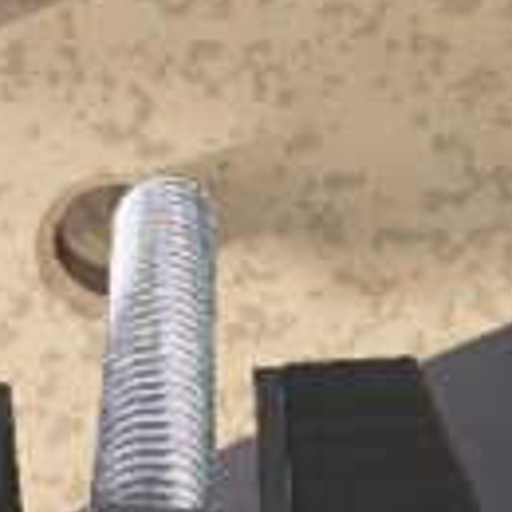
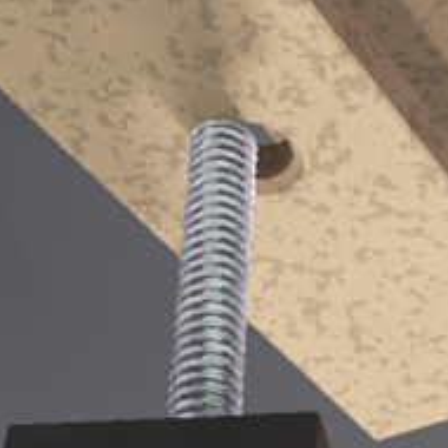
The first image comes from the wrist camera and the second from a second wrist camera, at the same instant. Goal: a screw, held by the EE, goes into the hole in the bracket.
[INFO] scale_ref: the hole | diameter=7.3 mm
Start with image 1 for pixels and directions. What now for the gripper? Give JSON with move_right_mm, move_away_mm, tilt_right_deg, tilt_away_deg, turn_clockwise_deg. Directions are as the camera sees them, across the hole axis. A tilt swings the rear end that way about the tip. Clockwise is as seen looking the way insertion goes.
{"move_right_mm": -2.9, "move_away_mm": 2.1, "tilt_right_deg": 1, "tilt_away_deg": -2, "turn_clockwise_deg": 0}
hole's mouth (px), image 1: (116, 248)
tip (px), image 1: (167, 219)
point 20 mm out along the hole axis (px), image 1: (110, 406)
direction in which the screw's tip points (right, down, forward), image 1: [-0.04, -0.45, 0.89]
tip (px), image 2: (223, 140)
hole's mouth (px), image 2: (252, 159)
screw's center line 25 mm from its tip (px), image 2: (207, 371)
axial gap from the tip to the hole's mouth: 0 mm
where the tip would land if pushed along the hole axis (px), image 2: (223, 136)
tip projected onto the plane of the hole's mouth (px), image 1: (167, 216)
